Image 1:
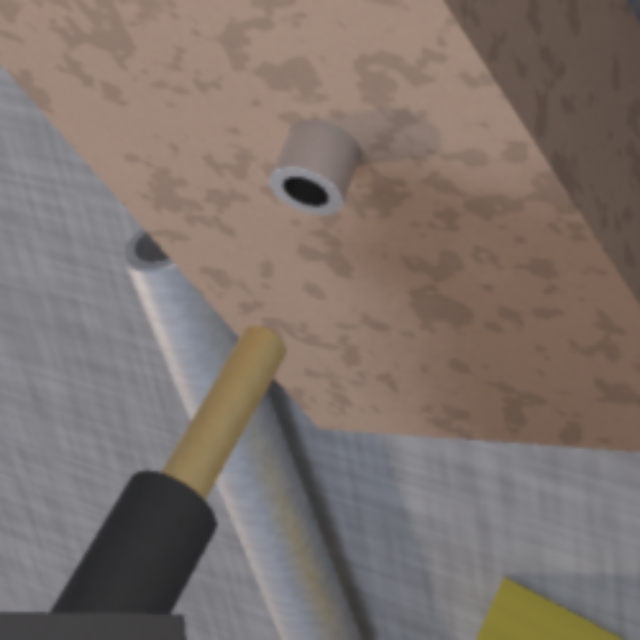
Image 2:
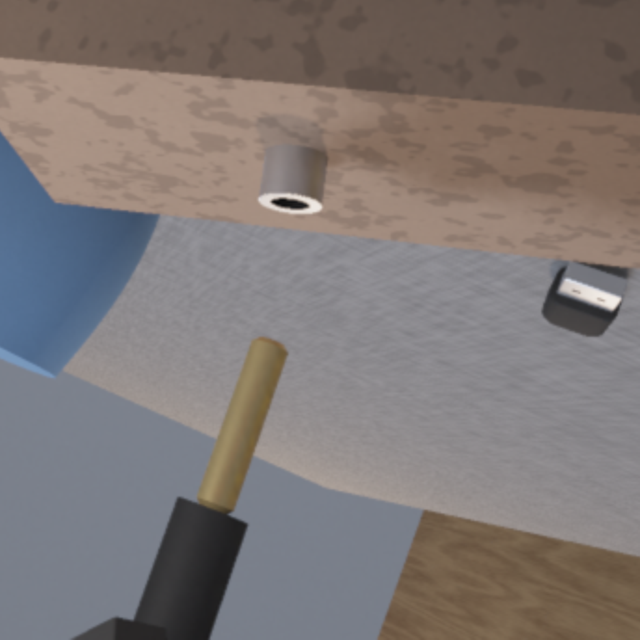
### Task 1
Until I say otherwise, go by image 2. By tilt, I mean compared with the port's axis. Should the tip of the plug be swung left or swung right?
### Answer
It should be swung left.

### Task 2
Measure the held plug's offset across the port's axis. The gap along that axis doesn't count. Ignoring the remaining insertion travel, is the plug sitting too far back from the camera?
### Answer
No.

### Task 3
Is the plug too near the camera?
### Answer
Yes

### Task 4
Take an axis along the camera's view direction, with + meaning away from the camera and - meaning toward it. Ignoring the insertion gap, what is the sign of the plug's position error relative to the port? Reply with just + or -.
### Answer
-
